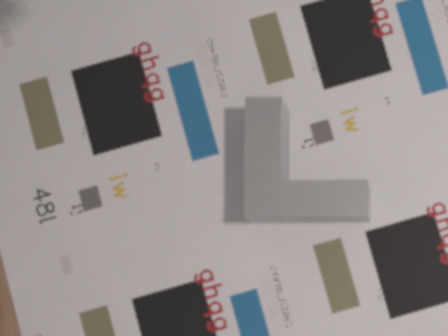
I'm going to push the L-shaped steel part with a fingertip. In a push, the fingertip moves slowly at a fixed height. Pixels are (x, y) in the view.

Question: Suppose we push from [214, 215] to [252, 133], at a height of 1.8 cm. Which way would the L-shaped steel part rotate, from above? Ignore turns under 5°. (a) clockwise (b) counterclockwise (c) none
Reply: a
